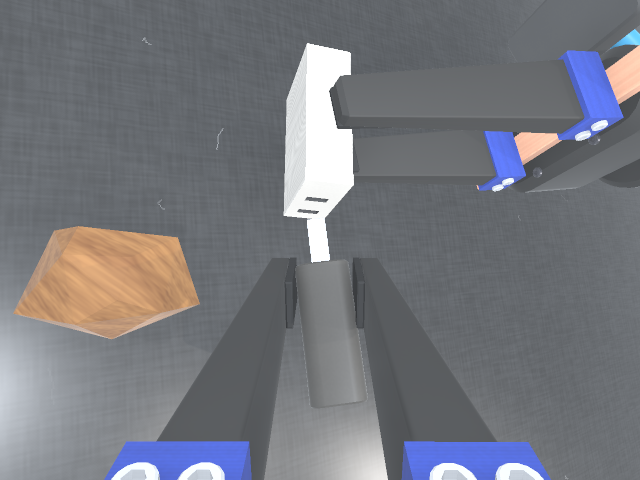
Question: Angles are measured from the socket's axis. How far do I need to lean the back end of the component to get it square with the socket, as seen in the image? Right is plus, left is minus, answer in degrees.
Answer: -7°
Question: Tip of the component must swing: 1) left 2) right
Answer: 2
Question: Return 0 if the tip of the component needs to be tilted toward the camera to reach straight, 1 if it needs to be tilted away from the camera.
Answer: 1
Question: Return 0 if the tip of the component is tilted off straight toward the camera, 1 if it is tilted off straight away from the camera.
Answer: 0
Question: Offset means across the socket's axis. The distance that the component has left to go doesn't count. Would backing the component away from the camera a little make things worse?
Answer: No
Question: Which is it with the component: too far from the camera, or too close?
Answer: Too close to the camera, 4 mm.
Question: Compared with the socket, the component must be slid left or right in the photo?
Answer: Left
